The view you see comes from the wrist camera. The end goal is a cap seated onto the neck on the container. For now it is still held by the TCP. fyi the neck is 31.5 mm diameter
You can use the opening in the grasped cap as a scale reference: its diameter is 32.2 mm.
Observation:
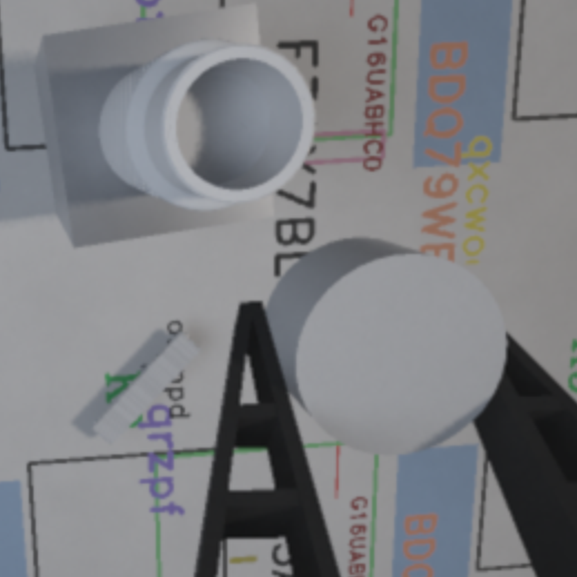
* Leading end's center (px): (352, 326)
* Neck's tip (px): (239, 125)
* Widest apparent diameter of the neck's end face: 157 px
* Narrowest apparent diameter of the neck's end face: 146 px
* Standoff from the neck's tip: 11.1 mm
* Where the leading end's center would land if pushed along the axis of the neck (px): (327, 312)
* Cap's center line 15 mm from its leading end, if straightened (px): (391, 349)
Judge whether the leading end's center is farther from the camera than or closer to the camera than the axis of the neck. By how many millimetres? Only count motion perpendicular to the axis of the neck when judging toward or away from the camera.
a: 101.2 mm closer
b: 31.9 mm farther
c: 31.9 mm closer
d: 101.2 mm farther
b
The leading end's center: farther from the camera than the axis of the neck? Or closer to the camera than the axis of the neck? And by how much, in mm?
Farther, 31.9 mm
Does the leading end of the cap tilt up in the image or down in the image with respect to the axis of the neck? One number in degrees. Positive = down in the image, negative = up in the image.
-0.9
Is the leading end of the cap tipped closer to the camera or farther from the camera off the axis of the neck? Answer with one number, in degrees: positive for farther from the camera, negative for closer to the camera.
+2.5
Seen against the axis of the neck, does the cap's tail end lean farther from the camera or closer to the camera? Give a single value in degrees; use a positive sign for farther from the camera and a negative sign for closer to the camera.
-2.5
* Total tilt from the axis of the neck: 2.7 degrees
